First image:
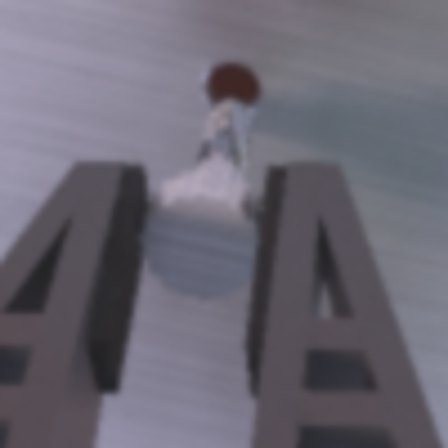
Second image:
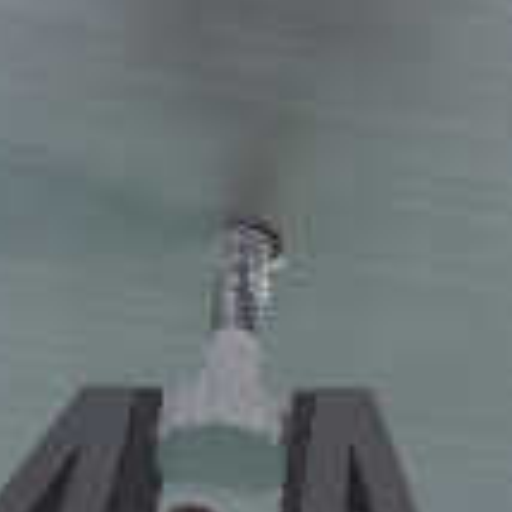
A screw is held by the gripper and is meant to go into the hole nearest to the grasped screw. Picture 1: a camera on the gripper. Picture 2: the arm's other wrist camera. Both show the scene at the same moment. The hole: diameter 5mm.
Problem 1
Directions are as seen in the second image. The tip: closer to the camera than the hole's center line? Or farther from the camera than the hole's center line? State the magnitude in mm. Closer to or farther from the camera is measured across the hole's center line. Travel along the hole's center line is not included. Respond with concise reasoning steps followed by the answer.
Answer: The second image: tip at [245, 244], hole at [250, 248]
The first image: tip at [231, 119], hole at [232, 89]
Let g be the gap along the axis, d the offset away from the second image's camera, and s the offset to the right in the second image
s ≈ -0.4 mm
In the second image it looks -0.2 mm out along the axis: 0.72 g + 0.69 d = -0.2
In the first image it looks 2.5 mm out along the axis: 0.49 g - 0.86 d + 0.14 s = 2.5
Solving: g = 1.7 mm, d = -2.0 mm
Answer: Closer, 2.0 mm
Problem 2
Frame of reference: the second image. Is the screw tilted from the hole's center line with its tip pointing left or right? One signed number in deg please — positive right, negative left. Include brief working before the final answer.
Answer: Tip at [245, 244]
20 mm back along its center line: [222, 457]
If it were straight, that would be at [229, 455]
The difference has a component of 7.4 px left
At about 14.47 px/mm, that's 7.4 / 14.47 = 0.5 mm
Its back end leans asin(0.5 / 20) = 1° that way, so its tip points right
Answer: 1
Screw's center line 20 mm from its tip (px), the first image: [202, 245]
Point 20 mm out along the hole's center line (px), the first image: [195, 213]
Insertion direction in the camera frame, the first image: [0.05, -0.62, 0.78]
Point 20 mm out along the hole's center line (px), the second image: [235, 454]
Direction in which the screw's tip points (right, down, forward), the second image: [0.02, -0.86, 0.51]
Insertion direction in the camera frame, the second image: [-0.01, -0.85, 0.52]
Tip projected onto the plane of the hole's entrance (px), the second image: [246, 229]
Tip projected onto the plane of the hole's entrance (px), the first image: [234, 110]
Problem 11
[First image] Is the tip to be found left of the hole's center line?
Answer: No
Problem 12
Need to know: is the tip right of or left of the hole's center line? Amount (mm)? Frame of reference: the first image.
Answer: Right, 0.7 mm
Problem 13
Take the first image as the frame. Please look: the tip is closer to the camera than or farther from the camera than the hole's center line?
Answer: Farther
